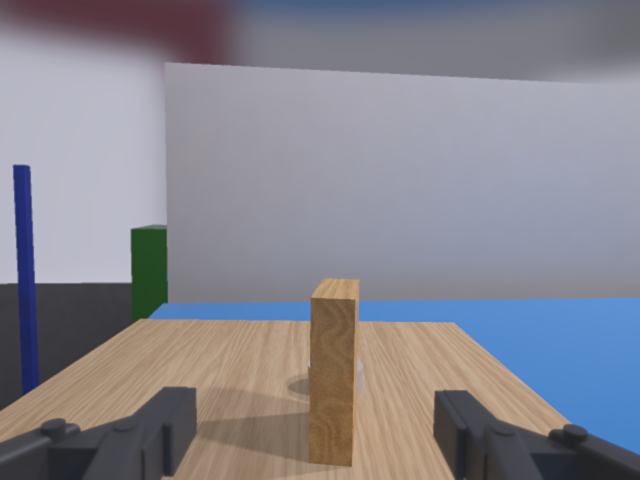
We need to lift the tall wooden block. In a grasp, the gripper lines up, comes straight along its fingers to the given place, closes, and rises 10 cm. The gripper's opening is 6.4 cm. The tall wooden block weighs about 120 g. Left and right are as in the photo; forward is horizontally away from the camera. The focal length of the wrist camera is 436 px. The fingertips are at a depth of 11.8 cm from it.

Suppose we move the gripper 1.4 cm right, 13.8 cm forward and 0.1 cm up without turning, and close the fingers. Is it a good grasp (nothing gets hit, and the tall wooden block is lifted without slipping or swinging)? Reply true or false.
false
